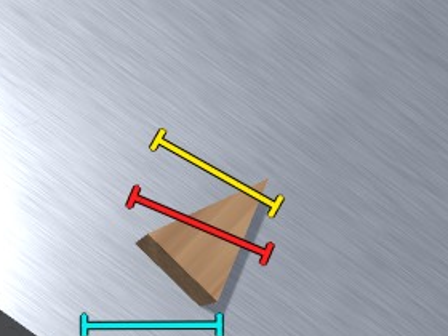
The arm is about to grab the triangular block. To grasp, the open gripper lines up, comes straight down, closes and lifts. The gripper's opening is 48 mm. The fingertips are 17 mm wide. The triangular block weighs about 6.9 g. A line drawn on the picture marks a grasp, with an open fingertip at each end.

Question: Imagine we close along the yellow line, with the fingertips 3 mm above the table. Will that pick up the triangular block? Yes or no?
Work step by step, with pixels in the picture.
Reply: Open fingertips: (157, 139) and (275, 206)
Way in: clear.
The fingers overlap it by 14 mm from their tips.
Width at the pads: 6 mm
Once gripped, the pads press on it about 20° from head-on.
Weight: about 6.9 g
Center of mass: (202, 242), 23 mm horizontally from the middle of where it's gripped
The pads can hold that.
Answer: Yes
